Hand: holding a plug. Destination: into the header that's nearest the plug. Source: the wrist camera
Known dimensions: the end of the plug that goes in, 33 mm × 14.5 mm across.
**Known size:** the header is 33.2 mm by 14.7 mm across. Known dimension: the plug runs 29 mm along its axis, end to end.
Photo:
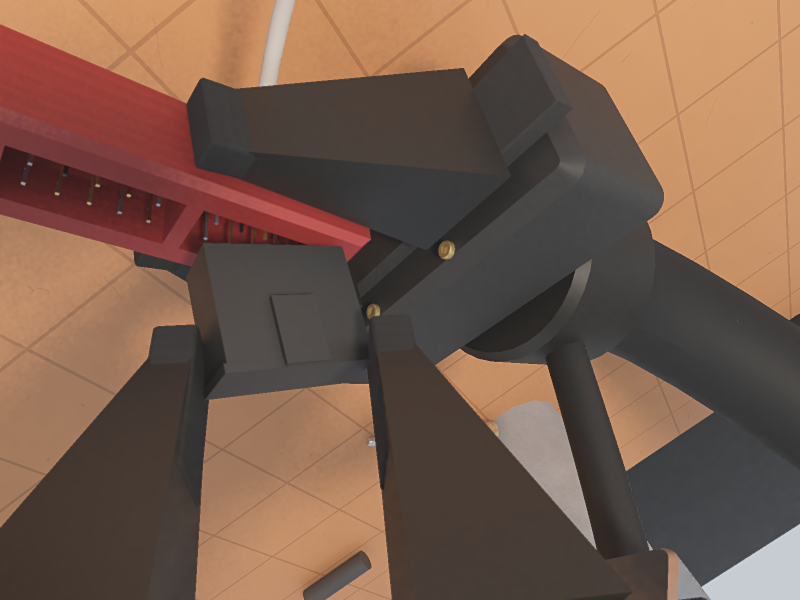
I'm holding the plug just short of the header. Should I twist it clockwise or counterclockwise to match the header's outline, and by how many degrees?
Clockwise, 8 degrees.

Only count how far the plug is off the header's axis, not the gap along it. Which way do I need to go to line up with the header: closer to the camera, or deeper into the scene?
Deeper into the scene.

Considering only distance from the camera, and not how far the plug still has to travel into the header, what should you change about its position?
Move it farther from the camera

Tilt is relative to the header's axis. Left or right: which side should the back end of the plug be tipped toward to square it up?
Left

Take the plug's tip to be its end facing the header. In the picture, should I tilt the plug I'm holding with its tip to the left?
No

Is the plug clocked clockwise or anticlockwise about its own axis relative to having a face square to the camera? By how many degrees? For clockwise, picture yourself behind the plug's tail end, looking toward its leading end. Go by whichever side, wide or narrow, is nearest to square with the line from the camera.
clockwise, 26 degrees

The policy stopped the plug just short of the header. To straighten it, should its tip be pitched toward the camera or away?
Its tip should be pitched away from the camera.

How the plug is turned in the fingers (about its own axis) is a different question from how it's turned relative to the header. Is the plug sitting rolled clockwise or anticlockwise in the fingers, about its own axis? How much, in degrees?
clockwise, 25 degrees

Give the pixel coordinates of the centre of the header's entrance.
[259, 251]

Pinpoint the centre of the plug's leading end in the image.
[266, 260]

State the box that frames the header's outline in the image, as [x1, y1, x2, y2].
[178, 210, 335, 284]

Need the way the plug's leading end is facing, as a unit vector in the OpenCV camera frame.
[-0.28, -0.89, 0.36]

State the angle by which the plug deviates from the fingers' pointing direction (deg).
21 degrees

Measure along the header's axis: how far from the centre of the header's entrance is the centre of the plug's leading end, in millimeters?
4.2 mm

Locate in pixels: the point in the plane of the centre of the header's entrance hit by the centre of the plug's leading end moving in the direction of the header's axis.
[265, 245]
